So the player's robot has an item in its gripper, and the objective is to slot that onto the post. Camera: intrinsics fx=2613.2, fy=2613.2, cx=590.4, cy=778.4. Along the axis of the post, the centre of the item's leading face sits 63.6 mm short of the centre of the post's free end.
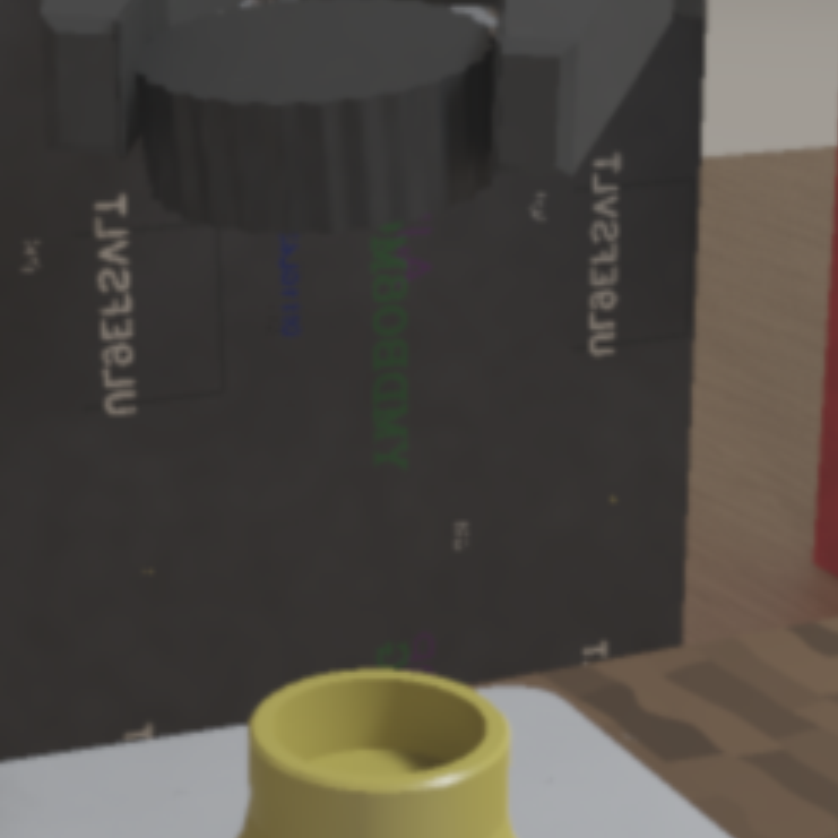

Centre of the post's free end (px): (379, 724)
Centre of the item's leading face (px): (325, 171)
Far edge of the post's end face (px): (379, 670)
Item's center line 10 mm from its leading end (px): (316, 75)
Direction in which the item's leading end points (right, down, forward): [0.03, 0.84, 0.53]
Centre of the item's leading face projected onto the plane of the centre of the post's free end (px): (323, 722)
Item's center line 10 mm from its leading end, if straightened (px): (325, 73)
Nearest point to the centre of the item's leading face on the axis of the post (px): (388, 174)

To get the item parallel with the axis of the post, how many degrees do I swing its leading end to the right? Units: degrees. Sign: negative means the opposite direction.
-5

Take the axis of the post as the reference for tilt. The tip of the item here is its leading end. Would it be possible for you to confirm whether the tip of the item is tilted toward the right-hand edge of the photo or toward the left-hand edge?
It is tilted toward the right-hand edge.

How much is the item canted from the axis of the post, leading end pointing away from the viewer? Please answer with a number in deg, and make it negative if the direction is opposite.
4
